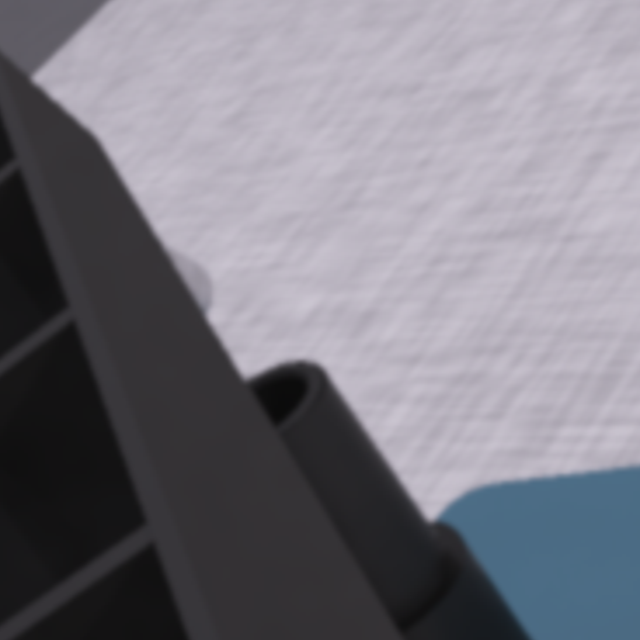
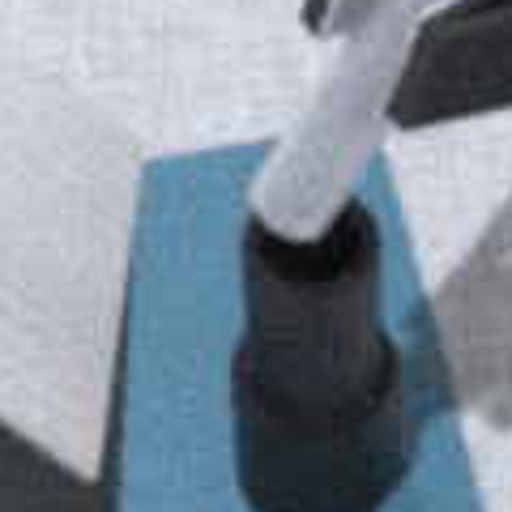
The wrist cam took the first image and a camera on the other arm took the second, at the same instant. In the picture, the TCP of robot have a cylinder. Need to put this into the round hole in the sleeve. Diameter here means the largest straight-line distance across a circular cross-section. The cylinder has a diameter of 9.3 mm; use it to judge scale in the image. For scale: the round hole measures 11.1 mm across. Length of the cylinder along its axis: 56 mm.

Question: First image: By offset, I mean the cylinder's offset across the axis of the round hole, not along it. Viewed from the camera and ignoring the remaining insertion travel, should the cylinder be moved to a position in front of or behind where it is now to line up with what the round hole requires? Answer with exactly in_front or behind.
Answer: in_front
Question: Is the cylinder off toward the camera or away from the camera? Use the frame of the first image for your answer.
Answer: away from the camera
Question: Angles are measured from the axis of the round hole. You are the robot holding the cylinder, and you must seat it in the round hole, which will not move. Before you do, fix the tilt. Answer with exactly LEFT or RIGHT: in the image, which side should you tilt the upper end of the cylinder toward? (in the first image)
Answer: RIGHT
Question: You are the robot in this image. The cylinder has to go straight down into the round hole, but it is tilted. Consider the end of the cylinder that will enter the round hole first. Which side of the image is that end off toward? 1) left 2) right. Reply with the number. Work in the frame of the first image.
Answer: 2
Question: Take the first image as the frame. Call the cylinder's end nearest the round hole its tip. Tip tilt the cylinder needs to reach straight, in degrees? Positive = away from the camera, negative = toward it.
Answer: -26°
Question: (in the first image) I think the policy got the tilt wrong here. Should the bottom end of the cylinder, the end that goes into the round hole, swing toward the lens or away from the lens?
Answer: toward
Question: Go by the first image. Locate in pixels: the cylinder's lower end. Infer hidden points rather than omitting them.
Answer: (183, 306)
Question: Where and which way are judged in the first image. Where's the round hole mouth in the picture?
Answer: (259, 407)
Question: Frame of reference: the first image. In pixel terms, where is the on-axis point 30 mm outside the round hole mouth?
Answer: (100, 179)
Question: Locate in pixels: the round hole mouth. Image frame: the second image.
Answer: (310, 239)
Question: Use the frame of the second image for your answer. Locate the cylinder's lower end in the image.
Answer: (283, 214)
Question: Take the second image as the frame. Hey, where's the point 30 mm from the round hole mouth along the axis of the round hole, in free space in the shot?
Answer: (305, 66)
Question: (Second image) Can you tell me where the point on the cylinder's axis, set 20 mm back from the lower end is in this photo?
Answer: (370, 80)
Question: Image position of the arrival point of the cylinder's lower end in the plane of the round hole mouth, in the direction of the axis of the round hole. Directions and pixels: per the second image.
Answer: (286, 278)
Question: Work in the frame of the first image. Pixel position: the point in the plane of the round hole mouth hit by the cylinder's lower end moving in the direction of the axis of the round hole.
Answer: (242, 390)
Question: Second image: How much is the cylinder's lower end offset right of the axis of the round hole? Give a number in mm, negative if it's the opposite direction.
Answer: -2.8
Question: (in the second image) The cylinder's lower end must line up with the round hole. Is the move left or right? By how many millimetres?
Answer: 2.8 mm right
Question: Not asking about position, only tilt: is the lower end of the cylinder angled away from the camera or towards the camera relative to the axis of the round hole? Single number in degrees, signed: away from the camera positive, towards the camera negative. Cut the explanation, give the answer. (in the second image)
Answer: -13
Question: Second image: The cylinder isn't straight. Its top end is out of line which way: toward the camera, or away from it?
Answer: away
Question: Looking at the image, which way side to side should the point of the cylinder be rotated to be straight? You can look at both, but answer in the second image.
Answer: Right
